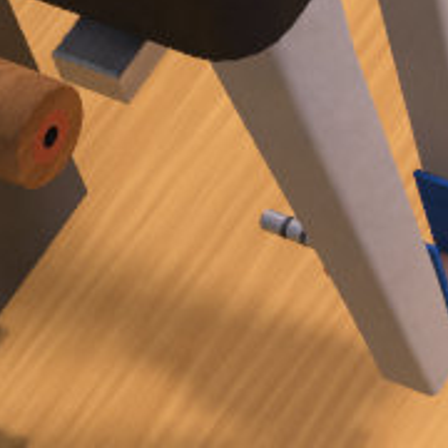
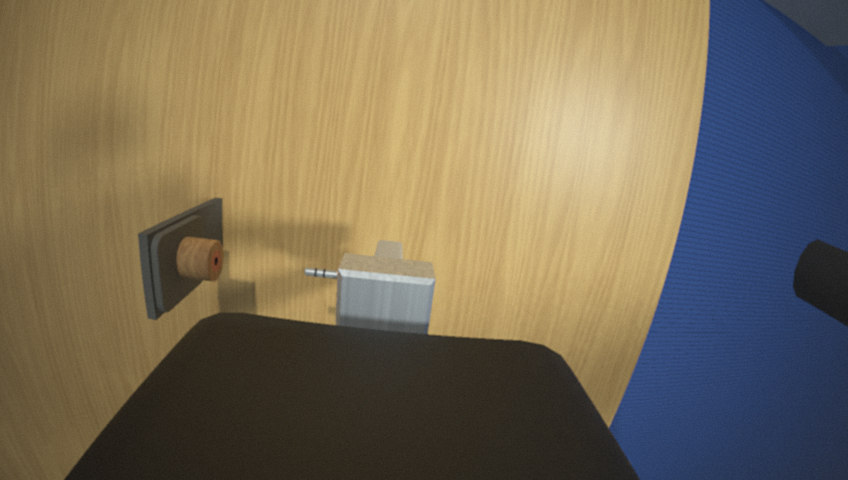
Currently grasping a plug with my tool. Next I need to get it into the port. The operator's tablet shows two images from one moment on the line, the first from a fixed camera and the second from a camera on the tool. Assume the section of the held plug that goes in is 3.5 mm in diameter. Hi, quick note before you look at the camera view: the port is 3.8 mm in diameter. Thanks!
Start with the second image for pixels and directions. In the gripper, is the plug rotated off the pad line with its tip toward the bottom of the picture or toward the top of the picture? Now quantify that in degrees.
0 degrees
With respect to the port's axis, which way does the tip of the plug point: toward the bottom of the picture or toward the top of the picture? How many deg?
0 degrees
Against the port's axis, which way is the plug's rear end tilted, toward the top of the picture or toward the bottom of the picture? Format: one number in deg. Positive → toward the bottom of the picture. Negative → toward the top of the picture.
0
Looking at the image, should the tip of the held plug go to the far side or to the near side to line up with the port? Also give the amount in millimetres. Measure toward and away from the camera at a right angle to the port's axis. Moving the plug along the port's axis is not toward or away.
near side, 0.3 mm
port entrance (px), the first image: (50,136)
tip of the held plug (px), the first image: (263,218)
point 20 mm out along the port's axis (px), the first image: (155,177)
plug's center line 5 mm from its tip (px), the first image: (291,228)
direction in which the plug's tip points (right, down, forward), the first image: [-0.90, -0.29, 0.33]
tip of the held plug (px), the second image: (305,271)
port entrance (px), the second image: (216,261)
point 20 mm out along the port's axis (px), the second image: (258,266)
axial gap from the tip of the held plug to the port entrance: 39.9 mm
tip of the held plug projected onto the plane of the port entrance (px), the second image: (216,260)
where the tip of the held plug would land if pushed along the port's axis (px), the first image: (52,137)
